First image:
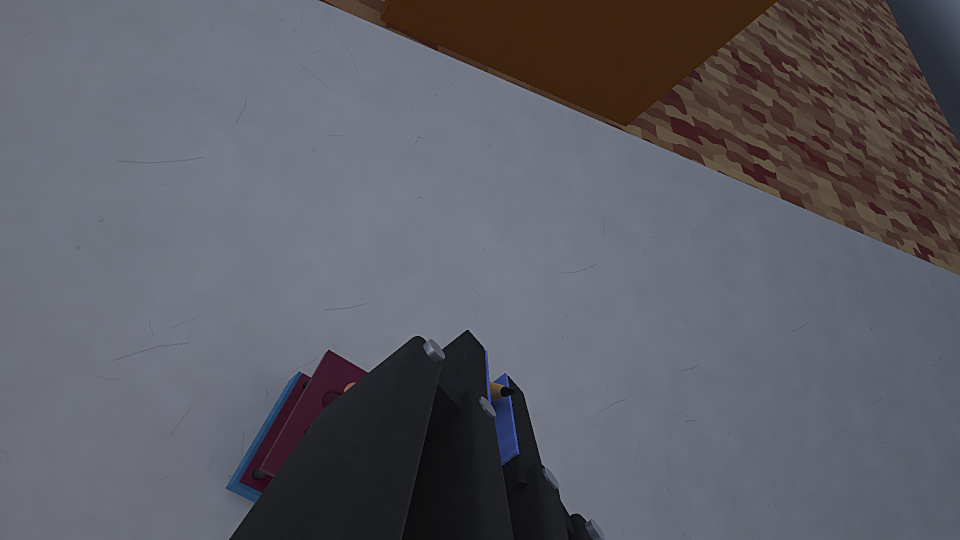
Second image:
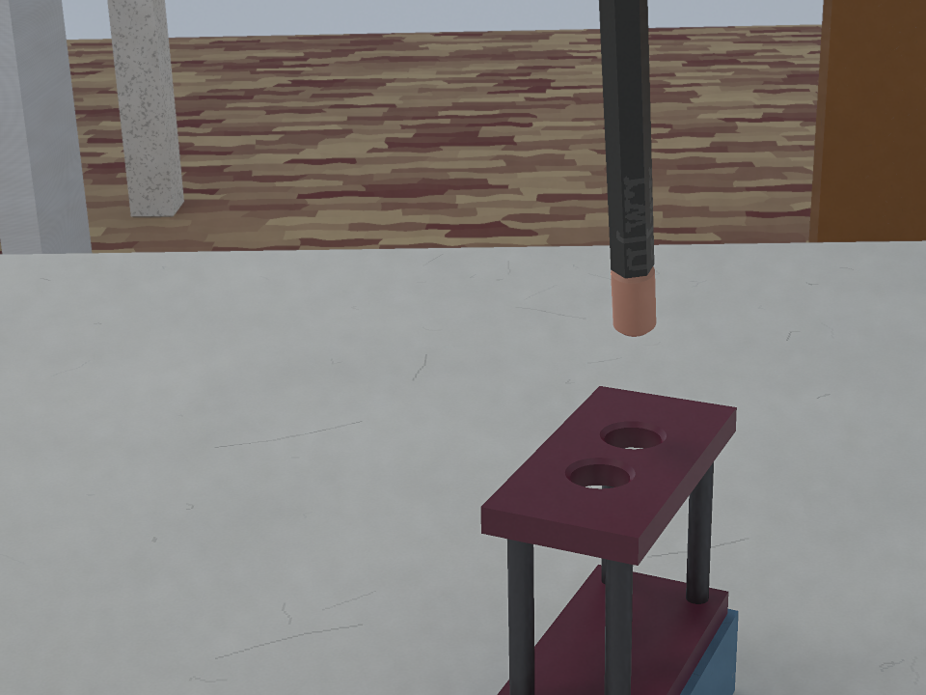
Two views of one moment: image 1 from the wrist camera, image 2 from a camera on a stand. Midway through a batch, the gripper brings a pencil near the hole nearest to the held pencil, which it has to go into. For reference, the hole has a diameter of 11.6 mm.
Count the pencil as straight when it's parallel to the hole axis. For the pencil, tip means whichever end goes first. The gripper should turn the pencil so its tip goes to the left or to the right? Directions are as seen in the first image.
So the tip goes to the left.

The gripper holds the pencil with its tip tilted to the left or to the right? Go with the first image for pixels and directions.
The tip is tilted to the right.

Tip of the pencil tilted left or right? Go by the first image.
Right

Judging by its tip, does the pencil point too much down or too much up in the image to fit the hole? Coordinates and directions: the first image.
up

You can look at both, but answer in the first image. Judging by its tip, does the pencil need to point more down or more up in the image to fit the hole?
down

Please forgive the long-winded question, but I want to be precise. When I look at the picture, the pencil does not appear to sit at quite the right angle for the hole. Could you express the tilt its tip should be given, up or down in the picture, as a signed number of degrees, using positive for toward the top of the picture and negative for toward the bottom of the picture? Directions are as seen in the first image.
-14°

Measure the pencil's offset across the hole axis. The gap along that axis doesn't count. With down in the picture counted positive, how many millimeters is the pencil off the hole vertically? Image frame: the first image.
0.8 mm

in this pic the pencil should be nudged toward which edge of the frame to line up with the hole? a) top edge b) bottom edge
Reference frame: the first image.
a
